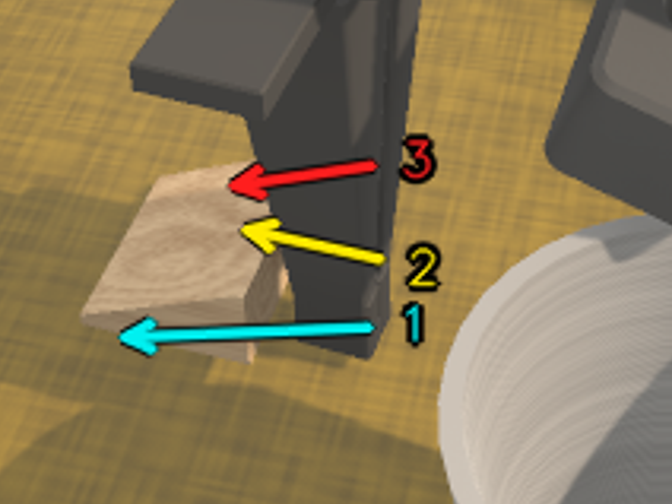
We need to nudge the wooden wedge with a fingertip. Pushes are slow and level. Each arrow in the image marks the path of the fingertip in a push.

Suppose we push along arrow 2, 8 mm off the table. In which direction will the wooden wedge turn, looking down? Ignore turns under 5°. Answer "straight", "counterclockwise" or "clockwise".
counterclockwise
